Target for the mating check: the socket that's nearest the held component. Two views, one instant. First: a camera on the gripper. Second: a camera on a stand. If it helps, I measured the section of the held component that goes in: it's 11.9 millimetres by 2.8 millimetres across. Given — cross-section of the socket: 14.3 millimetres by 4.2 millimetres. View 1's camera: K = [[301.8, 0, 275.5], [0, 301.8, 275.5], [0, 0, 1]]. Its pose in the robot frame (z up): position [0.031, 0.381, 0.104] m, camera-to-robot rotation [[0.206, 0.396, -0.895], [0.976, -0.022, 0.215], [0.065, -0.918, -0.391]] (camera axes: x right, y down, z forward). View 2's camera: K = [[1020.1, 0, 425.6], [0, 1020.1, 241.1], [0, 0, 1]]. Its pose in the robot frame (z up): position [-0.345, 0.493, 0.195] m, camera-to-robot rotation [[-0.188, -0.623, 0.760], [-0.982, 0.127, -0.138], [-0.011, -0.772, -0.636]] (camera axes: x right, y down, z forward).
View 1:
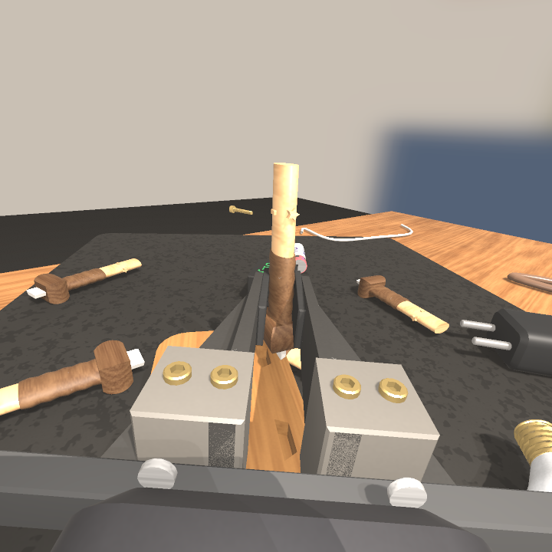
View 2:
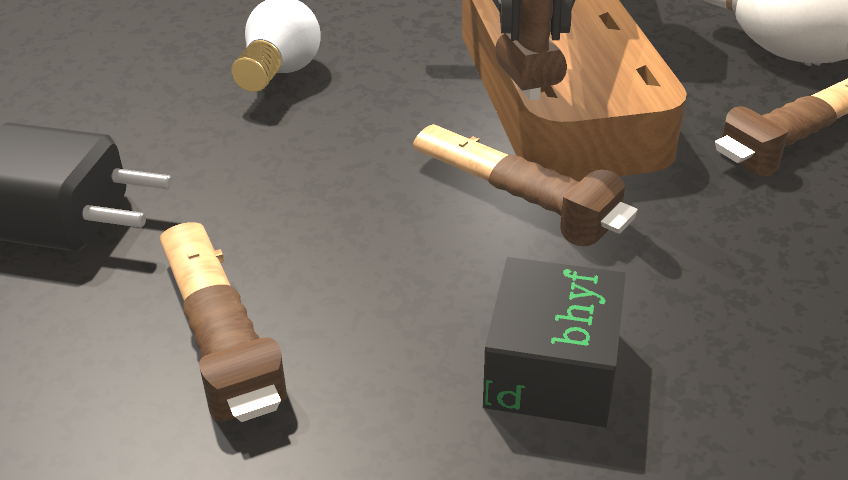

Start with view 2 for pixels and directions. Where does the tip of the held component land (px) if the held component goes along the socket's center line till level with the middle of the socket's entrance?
(527, 92)

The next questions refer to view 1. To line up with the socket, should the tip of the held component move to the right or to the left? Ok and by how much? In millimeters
6.0 mm left

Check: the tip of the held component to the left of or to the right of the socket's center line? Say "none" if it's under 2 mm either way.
Right

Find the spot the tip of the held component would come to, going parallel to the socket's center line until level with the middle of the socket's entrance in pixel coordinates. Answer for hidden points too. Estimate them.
(278, 351)

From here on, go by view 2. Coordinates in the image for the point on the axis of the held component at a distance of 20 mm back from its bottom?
(532, 35)

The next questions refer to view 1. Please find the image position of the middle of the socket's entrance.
(264, 356)

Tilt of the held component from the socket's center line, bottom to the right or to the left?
Right

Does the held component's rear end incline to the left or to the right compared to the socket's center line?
Left

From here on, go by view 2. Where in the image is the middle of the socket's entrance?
(545, 87)

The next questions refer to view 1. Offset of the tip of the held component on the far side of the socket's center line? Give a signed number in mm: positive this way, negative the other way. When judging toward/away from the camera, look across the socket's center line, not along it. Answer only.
3.6

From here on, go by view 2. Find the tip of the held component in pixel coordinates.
(527, 92)

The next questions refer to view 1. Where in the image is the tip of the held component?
(278, 351)

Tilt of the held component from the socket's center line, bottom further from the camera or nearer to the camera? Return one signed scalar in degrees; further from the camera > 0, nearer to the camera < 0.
1

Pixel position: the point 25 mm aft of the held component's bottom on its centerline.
(280, 300)
